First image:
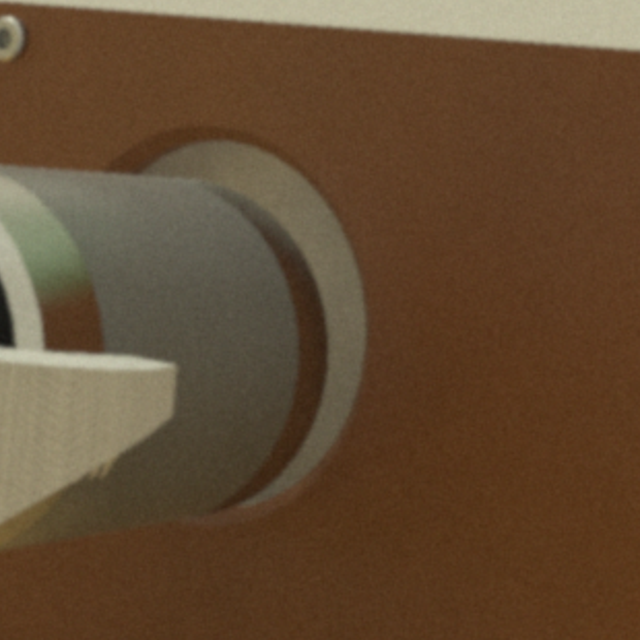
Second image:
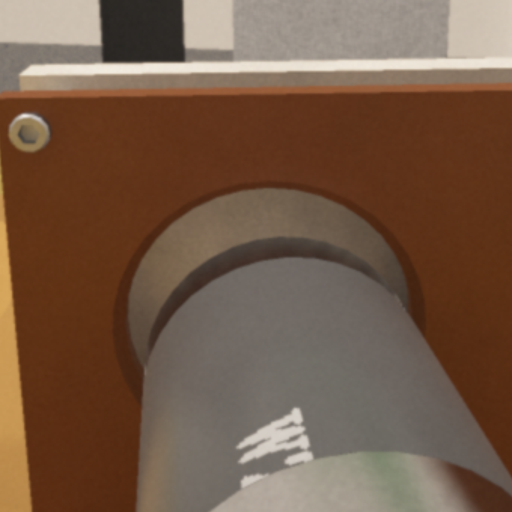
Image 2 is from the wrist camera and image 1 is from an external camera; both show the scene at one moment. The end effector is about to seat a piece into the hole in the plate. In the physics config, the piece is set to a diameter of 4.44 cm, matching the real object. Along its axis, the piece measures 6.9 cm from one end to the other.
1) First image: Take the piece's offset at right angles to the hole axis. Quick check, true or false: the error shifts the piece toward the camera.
True
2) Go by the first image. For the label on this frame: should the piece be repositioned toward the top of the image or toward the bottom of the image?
Top
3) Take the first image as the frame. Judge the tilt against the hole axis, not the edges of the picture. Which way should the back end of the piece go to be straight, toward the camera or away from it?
Away from the camera, by 5°.
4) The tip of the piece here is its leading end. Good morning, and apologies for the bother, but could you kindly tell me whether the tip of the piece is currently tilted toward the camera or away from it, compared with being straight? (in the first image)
Away
